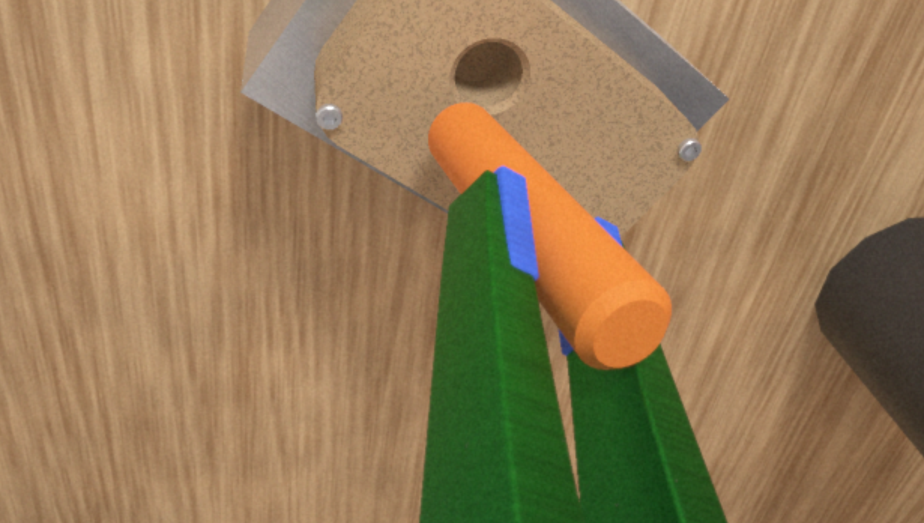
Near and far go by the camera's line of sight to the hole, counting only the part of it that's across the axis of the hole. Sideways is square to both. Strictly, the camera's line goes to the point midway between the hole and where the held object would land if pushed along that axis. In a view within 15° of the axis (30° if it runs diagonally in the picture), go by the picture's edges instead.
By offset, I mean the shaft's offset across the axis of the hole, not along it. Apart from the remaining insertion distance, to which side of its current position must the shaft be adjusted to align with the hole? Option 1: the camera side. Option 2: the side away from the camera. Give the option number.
1
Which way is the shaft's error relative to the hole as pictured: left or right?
Left
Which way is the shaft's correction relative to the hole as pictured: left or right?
Right
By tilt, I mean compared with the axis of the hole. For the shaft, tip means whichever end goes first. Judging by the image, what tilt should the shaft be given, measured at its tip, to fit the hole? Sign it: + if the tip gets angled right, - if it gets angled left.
10°
